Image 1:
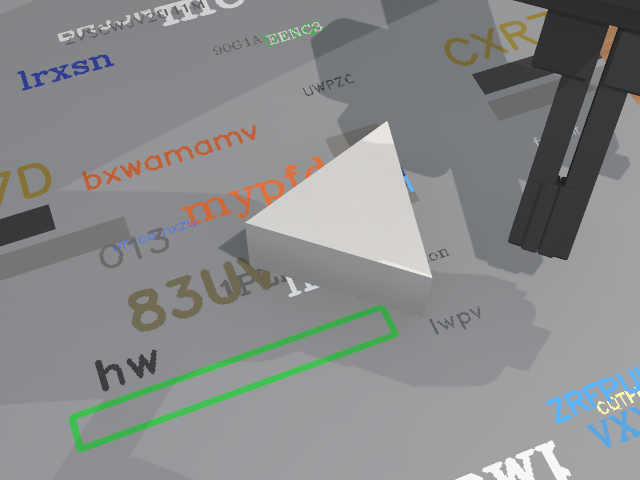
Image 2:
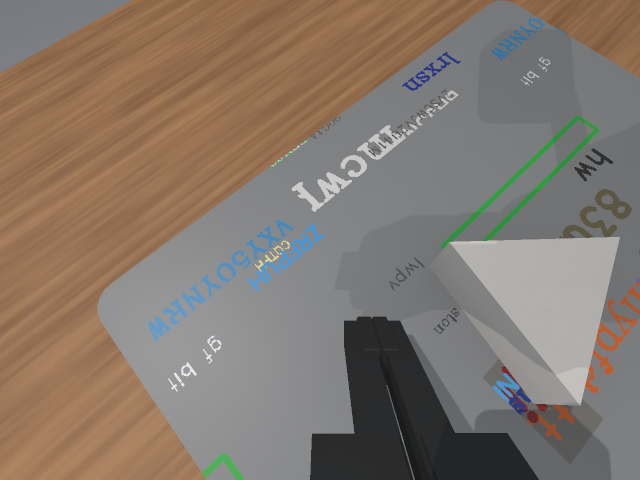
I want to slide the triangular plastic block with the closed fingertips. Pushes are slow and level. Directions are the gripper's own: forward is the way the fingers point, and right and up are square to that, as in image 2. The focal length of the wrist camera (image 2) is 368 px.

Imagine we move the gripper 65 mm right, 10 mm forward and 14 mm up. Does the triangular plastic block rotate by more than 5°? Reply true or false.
true

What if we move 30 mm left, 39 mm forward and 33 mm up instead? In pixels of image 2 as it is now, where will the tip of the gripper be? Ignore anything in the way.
(301, 232)

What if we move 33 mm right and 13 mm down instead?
(450, 360)

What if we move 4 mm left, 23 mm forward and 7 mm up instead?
(357, 295)

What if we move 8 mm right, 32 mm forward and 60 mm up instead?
(382, 178)

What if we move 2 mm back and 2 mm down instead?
(371, 339)
